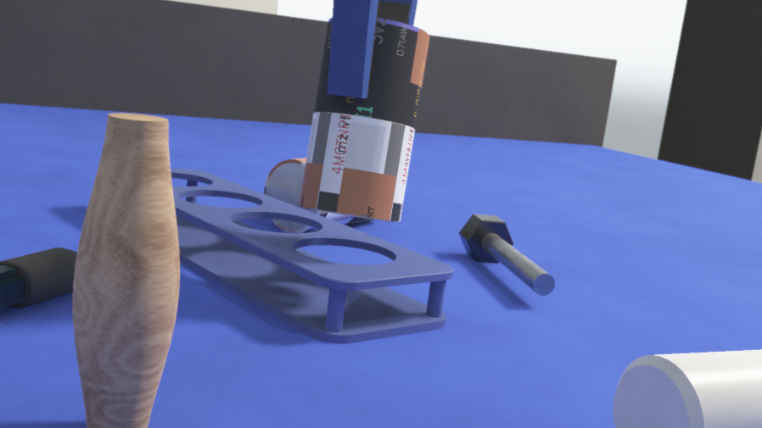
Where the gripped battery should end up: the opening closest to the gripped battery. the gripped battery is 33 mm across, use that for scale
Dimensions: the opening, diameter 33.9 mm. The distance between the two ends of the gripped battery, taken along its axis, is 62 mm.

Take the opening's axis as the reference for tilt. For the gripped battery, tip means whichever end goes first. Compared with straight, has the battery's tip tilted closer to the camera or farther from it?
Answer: Closer to the camera.
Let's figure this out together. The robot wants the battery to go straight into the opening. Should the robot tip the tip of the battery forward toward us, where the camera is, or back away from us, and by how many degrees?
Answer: Back away from us, 10 degrees.
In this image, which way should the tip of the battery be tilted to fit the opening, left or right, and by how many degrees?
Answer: Right, 2 degrees
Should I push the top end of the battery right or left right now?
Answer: Left
